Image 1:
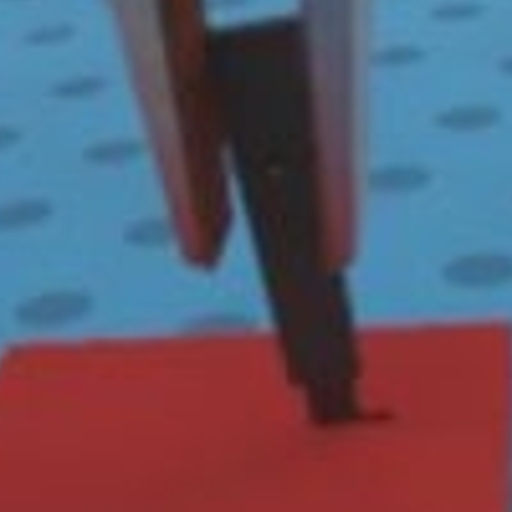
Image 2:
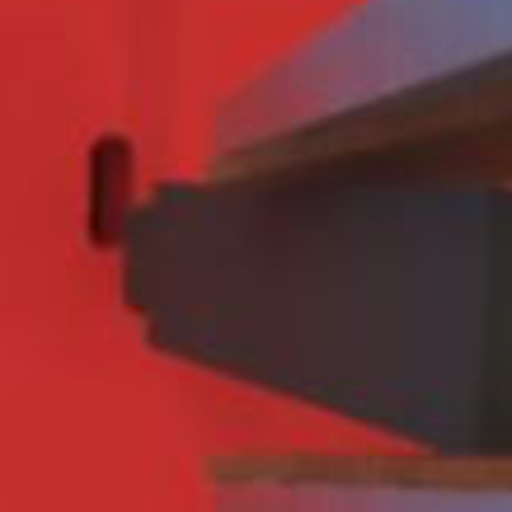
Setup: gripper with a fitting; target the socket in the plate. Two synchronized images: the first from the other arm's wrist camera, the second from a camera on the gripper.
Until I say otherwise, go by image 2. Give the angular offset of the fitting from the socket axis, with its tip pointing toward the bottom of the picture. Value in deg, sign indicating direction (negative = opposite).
-4.4
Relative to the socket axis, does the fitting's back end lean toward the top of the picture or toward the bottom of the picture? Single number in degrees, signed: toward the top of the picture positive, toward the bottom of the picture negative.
-4.4
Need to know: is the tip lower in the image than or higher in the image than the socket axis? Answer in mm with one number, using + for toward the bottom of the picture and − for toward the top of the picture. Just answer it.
4.3
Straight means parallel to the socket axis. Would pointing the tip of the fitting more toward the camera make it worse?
No
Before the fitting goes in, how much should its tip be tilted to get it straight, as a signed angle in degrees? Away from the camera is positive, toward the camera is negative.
-3.8°
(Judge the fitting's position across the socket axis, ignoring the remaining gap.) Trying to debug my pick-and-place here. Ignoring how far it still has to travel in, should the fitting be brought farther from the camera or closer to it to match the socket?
Closer
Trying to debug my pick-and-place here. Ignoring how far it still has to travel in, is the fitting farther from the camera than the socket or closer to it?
Farther
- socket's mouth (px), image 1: (367, 416)
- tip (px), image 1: (336, 422)
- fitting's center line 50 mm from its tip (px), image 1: (255, 51)
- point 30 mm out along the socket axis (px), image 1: (342, 210)
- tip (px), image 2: (142, 258)
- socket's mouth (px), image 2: (111, 192)
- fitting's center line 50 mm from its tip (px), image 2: (492, 321)
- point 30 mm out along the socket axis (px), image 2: (315, 161)
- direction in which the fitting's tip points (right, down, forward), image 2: [-0.22, -0.12, 0.97]
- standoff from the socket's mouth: 0.5 mm
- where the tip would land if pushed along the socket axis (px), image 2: (139, 259)
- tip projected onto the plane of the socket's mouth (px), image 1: (336, 425)
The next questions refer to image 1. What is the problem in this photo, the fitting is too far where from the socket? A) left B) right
A
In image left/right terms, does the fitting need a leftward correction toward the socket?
No
